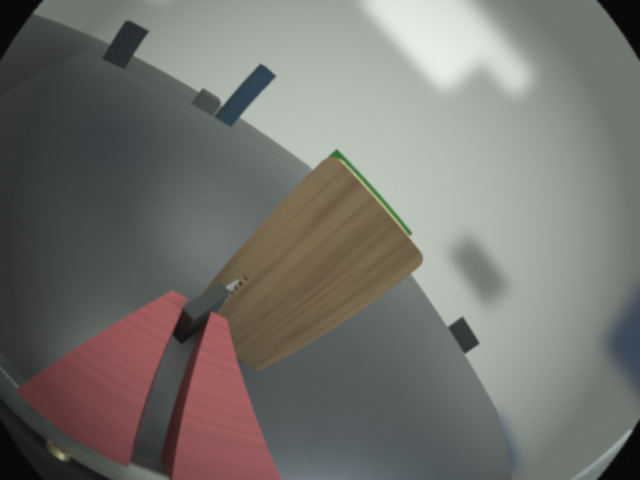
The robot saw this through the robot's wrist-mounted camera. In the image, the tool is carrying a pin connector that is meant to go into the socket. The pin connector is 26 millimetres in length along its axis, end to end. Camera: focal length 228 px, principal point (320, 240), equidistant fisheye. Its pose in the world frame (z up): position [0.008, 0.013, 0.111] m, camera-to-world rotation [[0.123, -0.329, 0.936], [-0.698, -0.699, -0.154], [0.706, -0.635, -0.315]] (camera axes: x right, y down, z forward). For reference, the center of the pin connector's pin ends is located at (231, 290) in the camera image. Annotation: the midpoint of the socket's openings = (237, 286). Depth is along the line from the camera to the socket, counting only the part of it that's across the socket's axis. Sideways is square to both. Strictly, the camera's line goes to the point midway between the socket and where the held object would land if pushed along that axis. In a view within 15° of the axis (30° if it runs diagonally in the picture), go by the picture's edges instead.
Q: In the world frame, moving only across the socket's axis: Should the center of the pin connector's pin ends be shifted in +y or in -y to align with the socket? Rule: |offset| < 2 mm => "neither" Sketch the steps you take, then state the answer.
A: Move right ≈ 0.8 mm, along [0.00, -1.00, 0.05]
Move away from the camera ≈ 1.2 mm, along [0.00, -0.05, -1.00]
y: 0.8 × -1.0 + 1.2 × -0.05 = -0.9 mm
=> neither

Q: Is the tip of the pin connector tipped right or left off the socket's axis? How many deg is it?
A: 9° right

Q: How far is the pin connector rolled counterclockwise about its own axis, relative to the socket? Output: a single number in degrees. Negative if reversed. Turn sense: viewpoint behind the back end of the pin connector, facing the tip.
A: 7

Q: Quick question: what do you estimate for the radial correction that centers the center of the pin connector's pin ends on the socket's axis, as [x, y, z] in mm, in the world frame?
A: [0.0, -0.8, -1.2]

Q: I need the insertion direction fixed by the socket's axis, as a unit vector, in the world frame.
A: [1.00, 0.00, 0.00]

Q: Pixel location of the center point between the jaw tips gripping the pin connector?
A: (194, 313)

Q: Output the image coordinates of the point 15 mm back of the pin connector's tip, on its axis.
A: (205, 309)

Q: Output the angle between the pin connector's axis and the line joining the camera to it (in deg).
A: 44

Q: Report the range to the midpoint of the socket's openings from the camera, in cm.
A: 8.7 cm

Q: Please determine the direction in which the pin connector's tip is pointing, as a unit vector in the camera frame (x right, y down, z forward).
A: [0.23, -0.23, 0.95]

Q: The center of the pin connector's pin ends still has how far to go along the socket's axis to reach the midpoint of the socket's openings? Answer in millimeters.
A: 5.1 mm

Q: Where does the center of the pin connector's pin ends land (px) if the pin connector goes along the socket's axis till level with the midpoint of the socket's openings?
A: (237, 283)
